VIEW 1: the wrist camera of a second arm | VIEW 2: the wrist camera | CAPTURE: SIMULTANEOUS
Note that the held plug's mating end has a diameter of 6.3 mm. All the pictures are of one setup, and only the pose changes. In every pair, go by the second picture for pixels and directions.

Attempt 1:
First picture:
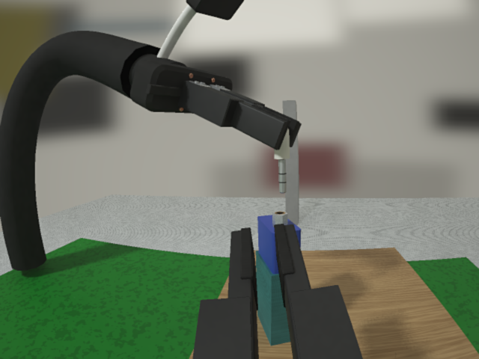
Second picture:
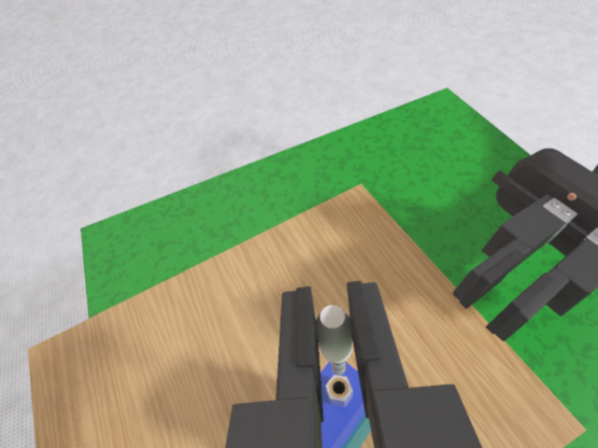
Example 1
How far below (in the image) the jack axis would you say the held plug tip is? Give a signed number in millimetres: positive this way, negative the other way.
-3.6

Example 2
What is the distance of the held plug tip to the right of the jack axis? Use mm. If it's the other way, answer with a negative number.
0.8

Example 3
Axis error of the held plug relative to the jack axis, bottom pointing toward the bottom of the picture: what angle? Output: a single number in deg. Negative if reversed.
0

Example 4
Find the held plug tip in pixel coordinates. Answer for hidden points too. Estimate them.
(338, 368)

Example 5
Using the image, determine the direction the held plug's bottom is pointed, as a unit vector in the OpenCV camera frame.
[0.12, 0.60, 0.79]

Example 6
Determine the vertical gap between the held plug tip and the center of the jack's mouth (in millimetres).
19.0 mm

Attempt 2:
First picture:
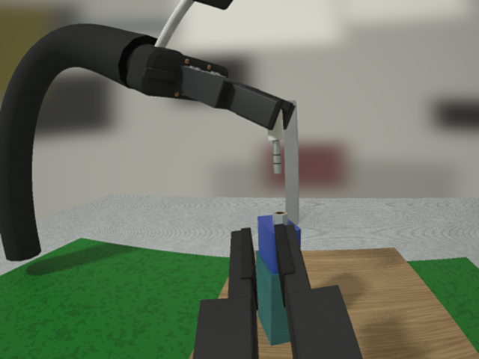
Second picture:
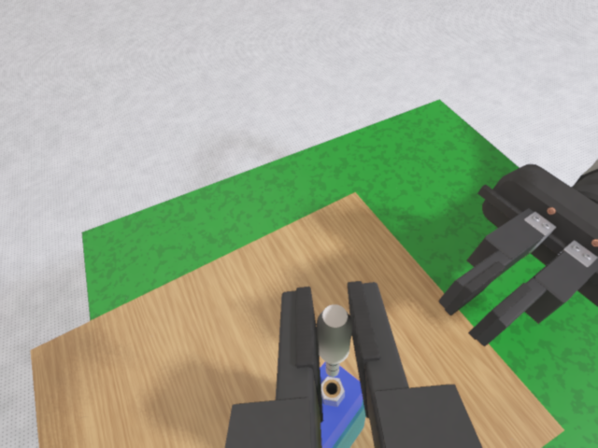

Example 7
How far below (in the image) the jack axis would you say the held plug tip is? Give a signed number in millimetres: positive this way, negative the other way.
1.0

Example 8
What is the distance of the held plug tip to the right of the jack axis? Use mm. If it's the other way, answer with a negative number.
1.3

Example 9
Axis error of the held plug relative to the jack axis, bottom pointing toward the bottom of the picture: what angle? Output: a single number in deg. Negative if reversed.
1

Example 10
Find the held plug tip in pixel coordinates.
(332, 370)

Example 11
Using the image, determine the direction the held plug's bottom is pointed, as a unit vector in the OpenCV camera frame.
[0.05, 0.61, 0.79]

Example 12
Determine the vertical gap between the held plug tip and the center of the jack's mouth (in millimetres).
35.5 mm

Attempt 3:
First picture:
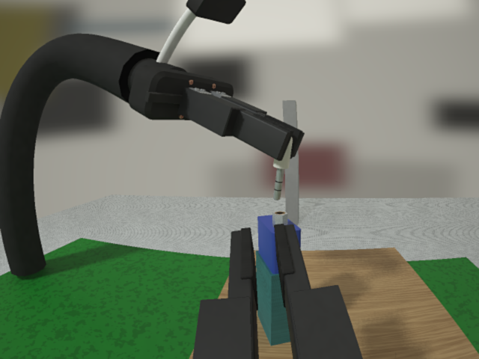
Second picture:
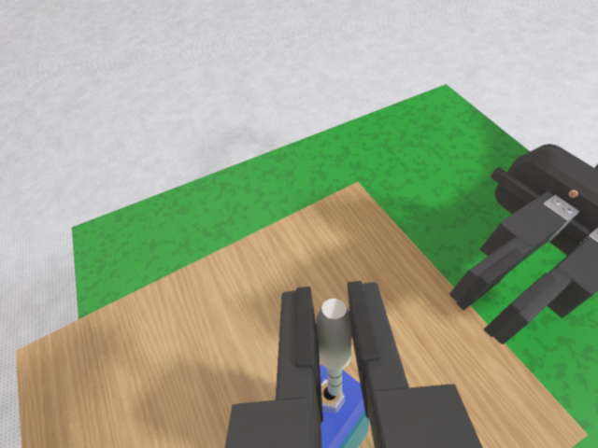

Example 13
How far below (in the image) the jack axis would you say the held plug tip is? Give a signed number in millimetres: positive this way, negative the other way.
1.7

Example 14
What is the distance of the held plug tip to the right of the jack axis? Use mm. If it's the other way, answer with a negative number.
2.9

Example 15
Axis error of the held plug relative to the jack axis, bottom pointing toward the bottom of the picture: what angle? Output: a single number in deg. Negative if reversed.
12

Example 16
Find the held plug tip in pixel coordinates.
(334, 389)

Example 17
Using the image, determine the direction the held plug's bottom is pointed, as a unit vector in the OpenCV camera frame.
[0.06, 0.75, 0.66]

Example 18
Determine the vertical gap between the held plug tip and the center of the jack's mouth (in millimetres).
13.0 mm

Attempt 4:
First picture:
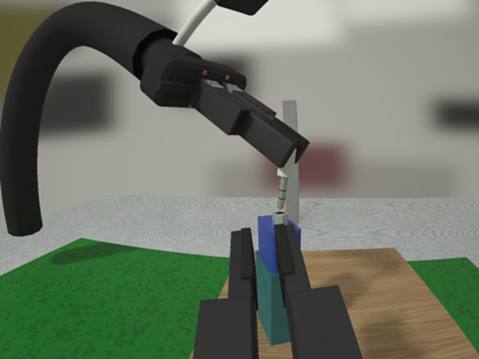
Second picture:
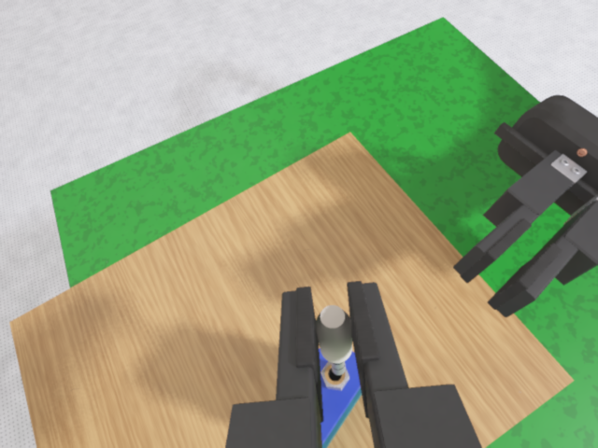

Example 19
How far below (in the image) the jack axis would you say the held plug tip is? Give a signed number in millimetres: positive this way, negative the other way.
-1.7

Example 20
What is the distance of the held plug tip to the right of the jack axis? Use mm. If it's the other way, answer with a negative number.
1.9

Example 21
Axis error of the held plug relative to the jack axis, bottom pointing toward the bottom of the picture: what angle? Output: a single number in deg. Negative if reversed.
10

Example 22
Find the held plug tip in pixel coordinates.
(338, 368)

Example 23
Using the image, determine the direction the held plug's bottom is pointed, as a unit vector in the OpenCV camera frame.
[0.12, 0.60, 0.79]

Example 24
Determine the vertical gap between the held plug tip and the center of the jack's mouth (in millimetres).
5.2 mm
